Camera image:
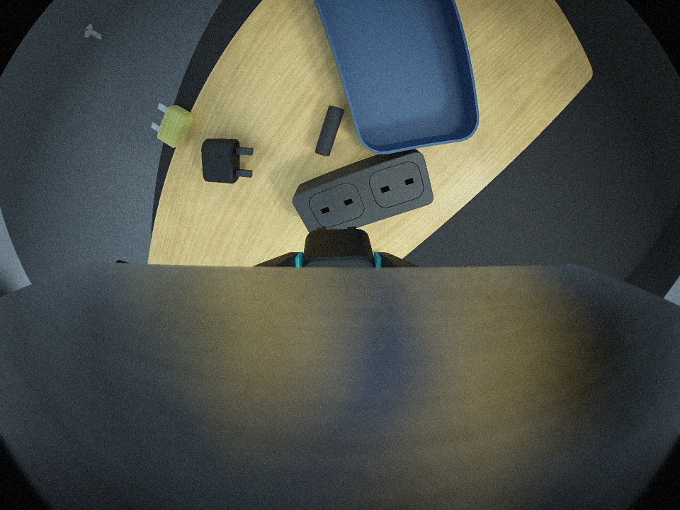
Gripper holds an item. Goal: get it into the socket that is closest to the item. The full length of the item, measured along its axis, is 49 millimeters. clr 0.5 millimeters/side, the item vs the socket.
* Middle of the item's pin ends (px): (336, 228)
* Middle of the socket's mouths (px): (336, 206)
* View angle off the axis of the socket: 26°
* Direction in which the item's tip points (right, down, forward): [-0.04, -0.60, 0.80]
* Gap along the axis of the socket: 38.1 mm

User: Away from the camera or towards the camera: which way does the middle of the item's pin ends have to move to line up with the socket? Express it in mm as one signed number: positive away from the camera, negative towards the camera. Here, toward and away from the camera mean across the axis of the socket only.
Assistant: 0.2

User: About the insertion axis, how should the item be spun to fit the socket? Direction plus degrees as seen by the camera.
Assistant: CCW 22°

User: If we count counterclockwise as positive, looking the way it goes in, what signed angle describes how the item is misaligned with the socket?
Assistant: -22°

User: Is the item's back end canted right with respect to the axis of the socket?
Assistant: Yes

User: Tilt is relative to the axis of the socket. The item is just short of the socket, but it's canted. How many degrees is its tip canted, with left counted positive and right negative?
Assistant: +3°

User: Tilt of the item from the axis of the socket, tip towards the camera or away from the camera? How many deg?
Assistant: Away, 1°
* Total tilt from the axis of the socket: 3°
